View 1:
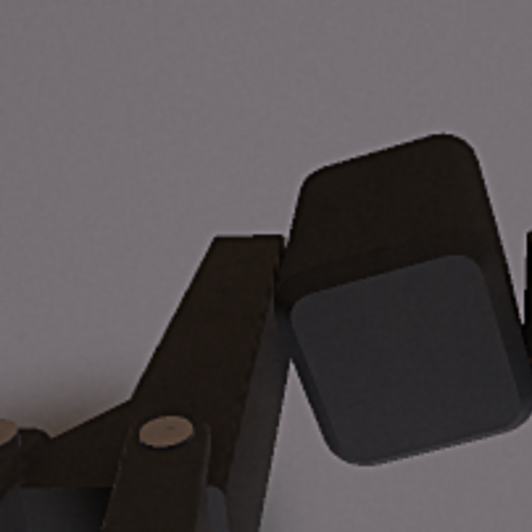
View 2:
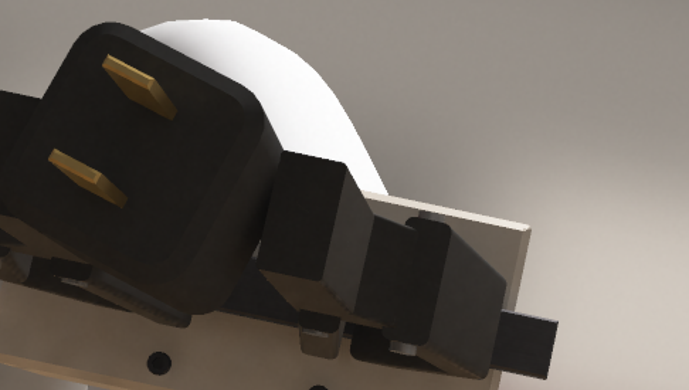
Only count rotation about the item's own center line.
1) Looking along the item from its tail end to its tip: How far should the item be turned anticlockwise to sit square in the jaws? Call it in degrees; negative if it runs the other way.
-16
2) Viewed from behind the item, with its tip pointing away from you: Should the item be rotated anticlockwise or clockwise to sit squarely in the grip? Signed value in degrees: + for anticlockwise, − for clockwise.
-16
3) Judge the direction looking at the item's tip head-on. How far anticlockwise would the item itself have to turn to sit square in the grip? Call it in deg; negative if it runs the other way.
16
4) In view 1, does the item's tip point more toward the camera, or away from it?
Away
